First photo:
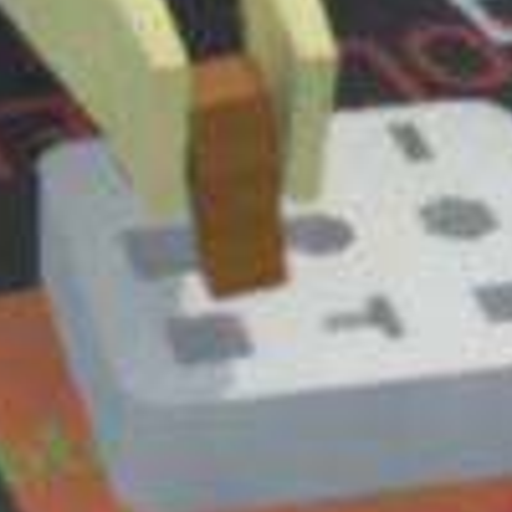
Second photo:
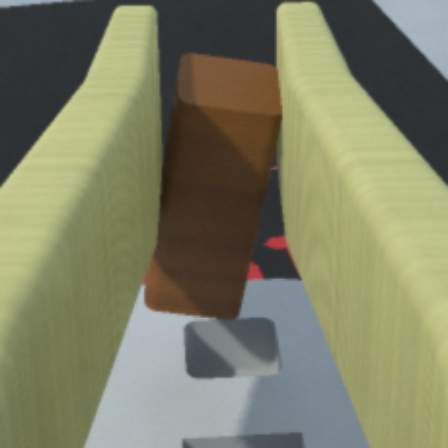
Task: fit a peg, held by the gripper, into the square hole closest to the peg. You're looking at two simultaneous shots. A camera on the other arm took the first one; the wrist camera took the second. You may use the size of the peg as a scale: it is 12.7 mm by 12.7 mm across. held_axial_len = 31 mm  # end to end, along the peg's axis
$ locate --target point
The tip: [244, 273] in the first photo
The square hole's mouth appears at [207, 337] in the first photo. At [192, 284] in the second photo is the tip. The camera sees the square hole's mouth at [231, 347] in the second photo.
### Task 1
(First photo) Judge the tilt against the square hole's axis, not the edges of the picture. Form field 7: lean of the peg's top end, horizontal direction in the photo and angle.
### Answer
Left, 11°
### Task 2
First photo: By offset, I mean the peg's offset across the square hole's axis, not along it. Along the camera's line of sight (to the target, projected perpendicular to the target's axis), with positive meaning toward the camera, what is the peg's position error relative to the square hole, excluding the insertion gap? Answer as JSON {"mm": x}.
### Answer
{"mm": -1.8}
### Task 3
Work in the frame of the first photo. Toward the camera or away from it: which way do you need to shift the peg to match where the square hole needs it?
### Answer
Toward
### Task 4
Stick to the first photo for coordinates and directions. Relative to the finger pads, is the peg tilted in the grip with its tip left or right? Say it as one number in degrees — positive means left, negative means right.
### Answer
-10
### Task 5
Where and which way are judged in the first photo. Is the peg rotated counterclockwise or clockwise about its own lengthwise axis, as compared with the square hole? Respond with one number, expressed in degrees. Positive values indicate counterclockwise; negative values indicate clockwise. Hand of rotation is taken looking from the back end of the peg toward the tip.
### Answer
-3
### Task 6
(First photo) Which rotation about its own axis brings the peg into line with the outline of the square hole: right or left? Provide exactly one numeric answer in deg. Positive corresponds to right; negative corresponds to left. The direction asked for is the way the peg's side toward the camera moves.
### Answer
3
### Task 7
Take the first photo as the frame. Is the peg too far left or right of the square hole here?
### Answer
right
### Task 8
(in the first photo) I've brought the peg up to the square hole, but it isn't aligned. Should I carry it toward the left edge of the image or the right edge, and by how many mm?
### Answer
The left edge, 4.9 mm
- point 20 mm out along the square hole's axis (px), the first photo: [215, 225]
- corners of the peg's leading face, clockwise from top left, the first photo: [195, 263], [275, 243], [293, 284], [211, 304]
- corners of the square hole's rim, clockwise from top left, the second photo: [182, 321], [273, 316], [283, 374], [186, 379]
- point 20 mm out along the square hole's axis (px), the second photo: [229, 222]
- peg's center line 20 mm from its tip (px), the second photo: [216, 160]
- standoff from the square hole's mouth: 10.8 mm
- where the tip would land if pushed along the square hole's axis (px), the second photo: [194, 350]
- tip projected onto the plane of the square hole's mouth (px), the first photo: [239, 333]
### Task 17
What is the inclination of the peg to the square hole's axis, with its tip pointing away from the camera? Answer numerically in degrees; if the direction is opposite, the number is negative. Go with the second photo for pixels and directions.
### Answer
4
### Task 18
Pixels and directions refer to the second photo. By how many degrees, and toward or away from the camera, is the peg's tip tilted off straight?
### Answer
4 degrees, away from the camera.
